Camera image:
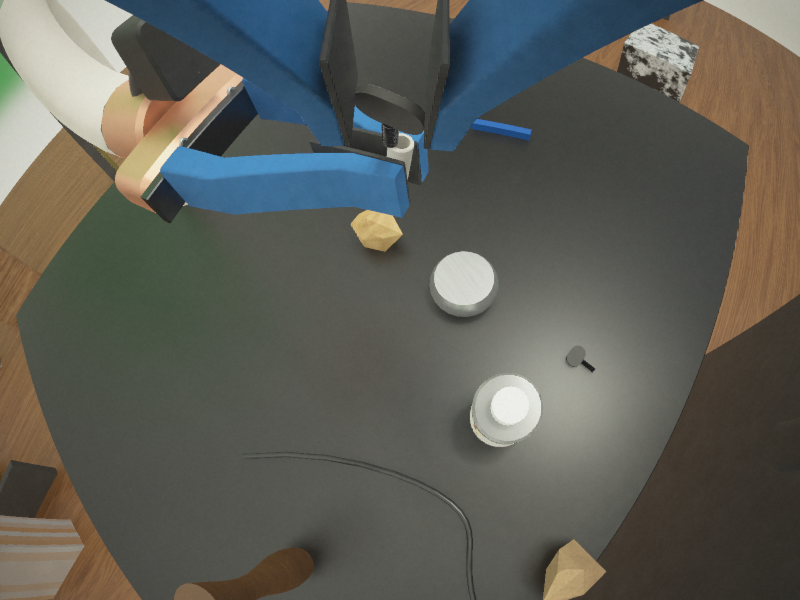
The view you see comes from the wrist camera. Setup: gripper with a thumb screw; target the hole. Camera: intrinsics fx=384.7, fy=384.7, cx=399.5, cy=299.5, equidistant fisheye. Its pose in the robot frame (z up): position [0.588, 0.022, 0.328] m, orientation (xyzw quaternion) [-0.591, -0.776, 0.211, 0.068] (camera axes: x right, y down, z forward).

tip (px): x=390, y=141
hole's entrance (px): x=401, y=142
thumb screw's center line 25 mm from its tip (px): x=389, y=102
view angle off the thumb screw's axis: 23.3 degrees
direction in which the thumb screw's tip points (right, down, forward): [-0.02, -0.01, 1.00]
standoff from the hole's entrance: 0.9 mm
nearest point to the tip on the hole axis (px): x=401, y=140
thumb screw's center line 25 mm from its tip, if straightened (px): x=397, y=80
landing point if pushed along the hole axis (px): x=390, y=143

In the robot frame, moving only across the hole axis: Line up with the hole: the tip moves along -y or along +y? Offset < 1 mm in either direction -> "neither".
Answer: +y

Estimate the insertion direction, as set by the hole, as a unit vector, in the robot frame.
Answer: [-0.05, -0.25, -0.97]

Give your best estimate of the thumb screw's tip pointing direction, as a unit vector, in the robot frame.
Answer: [-0.36, -0.26, -0.90]

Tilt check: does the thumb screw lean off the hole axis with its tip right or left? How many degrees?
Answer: right, 2.3 degrees

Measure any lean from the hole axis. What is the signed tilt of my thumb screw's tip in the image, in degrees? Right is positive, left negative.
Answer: 2.3°

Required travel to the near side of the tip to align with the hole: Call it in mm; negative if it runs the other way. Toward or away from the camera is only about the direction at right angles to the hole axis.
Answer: -0.9

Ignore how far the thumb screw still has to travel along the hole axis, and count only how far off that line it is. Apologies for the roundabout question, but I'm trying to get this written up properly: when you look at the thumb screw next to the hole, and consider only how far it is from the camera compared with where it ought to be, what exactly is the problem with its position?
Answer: It's too close to the camera

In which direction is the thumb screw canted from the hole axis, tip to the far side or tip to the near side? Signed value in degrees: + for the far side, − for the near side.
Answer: 18.1

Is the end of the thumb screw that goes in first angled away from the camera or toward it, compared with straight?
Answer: away

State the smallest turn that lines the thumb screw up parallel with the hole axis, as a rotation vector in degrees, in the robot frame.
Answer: [2, -18, 5]
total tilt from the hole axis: 18.3 degrees
